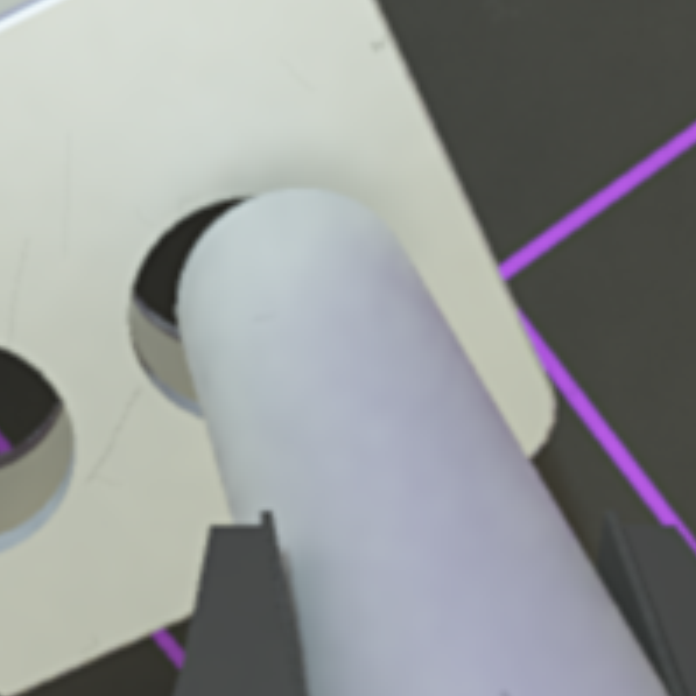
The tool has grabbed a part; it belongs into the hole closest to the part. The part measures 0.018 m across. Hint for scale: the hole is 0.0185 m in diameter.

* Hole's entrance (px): (248, 313)
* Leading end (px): (296, 304)
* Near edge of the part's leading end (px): (261, 195)
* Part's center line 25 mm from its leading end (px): (342, 413)
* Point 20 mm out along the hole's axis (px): (272, 396)
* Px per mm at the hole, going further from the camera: 12.4
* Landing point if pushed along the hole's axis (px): (291, 289)
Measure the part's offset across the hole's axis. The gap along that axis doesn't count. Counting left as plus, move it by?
3.7 mm
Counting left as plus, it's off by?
-3.7 mm
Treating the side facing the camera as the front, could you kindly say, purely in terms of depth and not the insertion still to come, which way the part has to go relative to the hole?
Toward the back
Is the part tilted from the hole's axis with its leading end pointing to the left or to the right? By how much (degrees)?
Left, 1°
